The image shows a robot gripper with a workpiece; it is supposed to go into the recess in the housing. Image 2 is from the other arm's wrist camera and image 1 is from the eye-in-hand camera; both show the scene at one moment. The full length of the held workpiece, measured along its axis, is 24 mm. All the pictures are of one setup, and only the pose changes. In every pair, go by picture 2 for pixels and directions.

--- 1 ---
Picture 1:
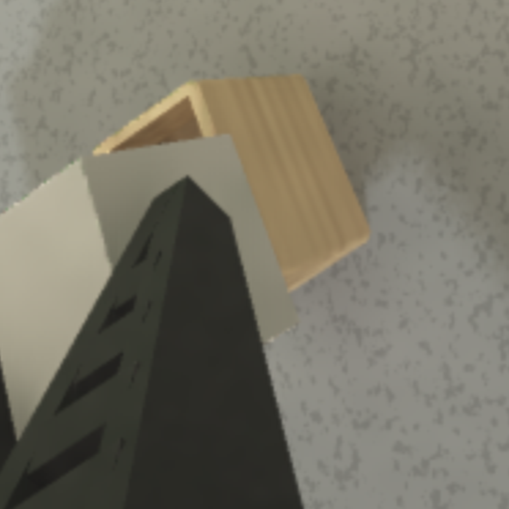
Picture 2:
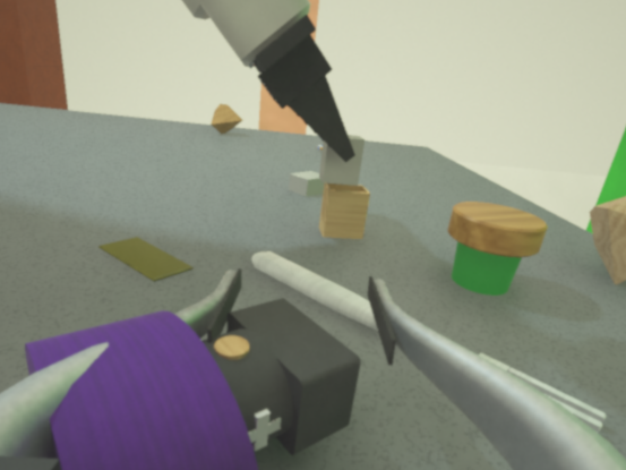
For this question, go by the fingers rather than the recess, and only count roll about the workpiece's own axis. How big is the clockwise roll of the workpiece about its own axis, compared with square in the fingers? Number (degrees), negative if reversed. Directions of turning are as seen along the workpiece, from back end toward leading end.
0.0
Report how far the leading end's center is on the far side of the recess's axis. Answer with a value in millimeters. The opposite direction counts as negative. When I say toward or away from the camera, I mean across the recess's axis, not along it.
-8.6
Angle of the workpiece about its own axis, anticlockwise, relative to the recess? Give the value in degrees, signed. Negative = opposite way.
0.0
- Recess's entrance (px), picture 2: (346, 187)
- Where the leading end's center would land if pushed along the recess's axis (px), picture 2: (336, 190)

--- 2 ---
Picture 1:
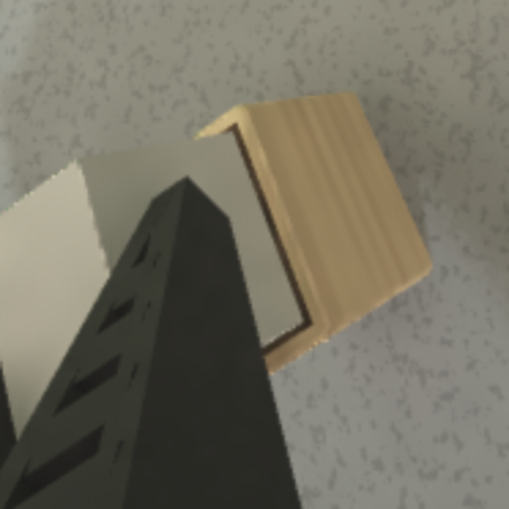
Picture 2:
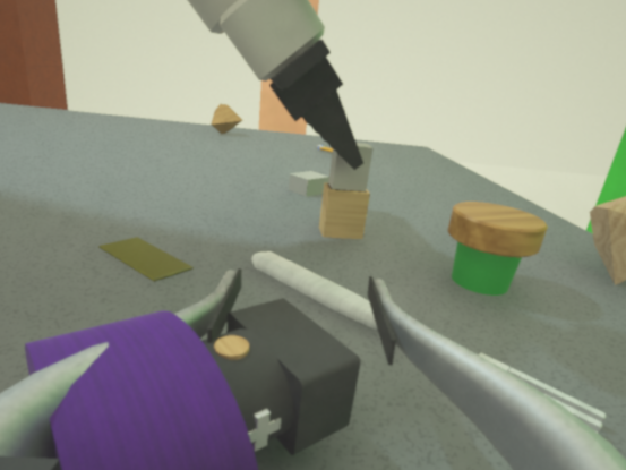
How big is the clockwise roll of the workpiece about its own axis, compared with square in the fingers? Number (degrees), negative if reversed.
0.0
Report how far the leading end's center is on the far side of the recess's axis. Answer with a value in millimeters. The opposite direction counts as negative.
0.0
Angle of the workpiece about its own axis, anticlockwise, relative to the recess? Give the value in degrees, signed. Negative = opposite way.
0.0
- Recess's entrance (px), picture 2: (346, 187)
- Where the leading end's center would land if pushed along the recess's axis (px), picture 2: (346, 187)

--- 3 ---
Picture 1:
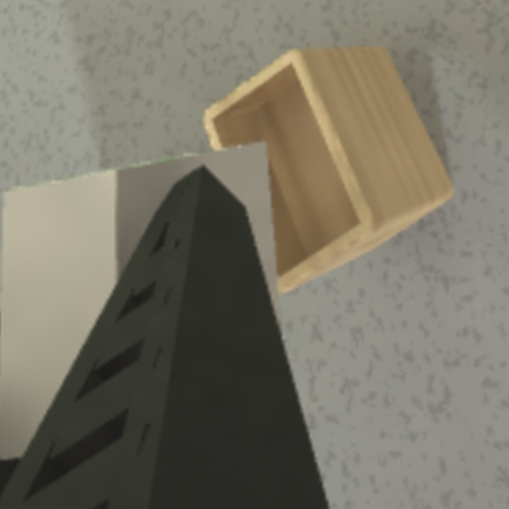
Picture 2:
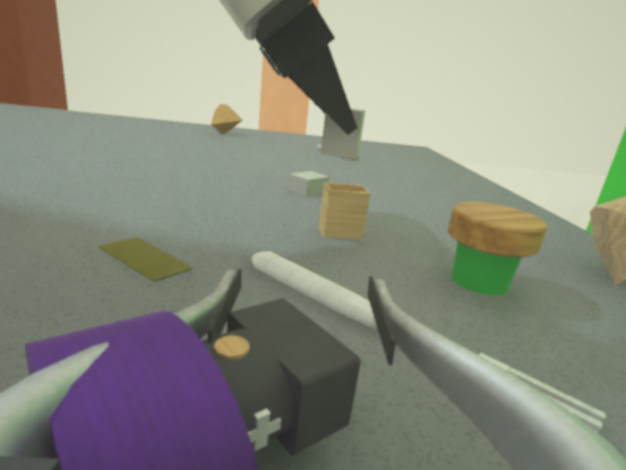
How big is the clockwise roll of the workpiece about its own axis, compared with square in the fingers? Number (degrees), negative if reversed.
20.7
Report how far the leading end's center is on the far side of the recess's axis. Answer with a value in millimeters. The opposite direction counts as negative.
-2.3
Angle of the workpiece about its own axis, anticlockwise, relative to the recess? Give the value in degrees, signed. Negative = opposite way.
-20.7
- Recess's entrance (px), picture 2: (346, 187)
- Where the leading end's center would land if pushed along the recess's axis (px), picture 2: (335, 187)

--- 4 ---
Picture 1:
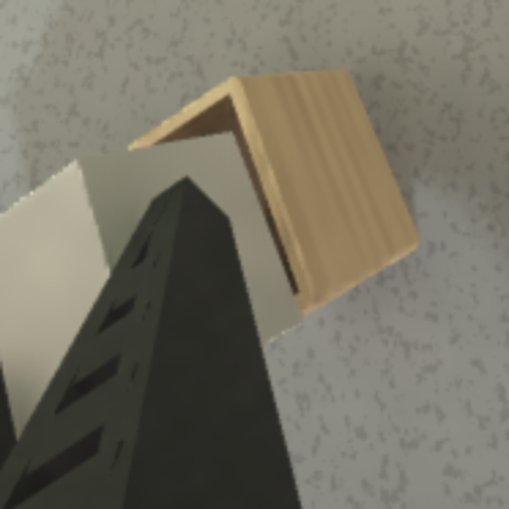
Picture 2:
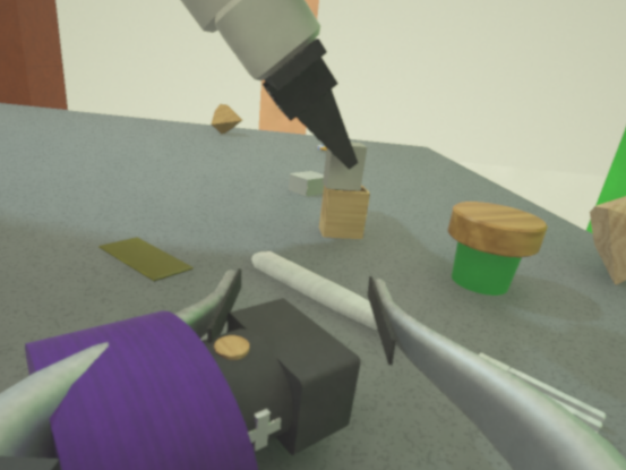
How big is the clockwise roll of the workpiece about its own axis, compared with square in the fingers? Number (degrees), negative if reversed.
0.0
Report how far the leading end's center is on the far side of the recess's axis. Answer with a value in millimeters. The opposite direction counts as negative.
-0.7
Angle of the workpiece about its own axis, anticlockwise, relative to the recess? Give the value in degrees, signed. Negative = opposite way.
1.8
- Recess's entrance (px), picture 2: (346, 187)
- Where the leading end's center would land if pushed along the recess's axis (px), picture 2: (341, 187)
